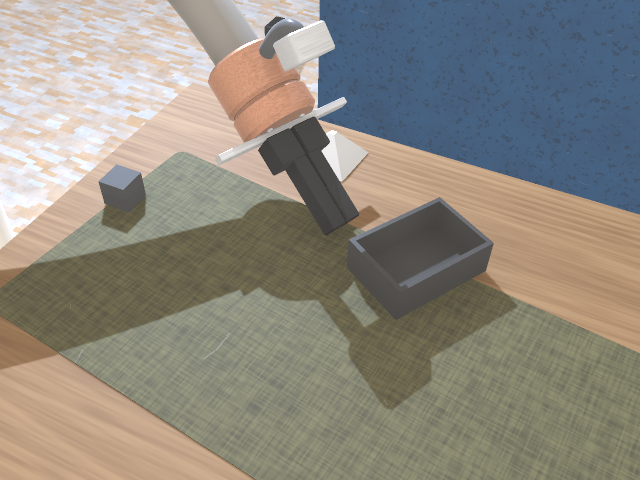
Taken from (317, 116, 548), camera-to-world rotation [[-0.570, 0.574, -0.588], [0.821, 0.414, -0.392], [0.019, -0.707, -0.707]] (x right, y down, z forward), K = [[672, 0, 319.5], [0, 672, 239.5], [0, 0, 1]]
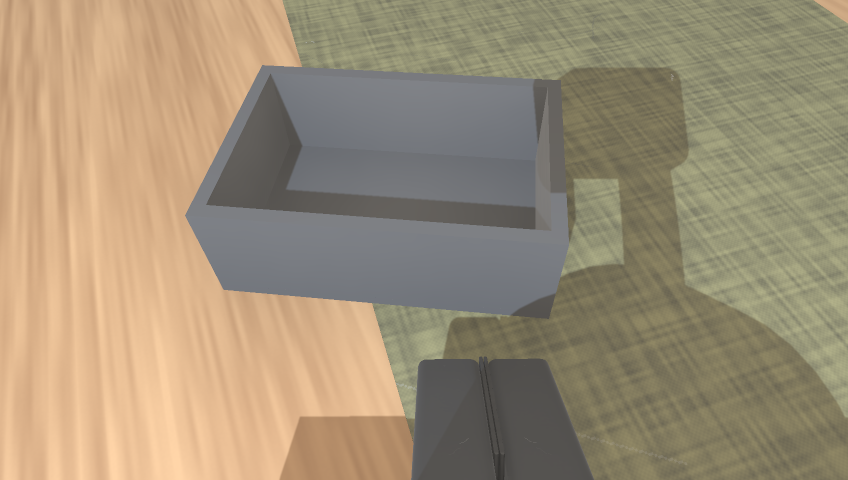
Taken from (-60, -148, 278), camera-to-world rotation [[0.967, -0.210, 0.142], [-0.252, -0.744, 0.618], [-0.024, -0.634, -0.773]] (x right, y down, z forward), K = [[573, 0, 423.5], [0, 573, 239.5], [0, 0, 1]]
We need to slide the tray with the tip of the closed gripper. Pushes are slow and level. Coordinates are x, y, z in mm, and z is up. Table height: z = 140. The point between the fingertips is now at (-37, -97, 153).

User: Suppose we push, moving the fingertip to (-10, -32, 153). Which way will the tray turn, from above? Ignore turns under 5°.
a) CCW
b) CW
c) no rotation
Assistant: a

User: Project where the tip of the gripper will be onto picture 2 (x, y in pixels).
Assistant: (497, 184)

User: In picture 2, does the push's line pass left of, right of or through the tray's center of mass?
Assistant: Right of it

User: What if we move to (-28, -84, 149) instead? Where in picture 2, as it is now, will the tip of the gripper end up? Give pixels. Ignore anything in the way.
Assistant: (497, 350)

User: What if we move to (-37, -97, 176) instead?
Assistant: (488, 353)
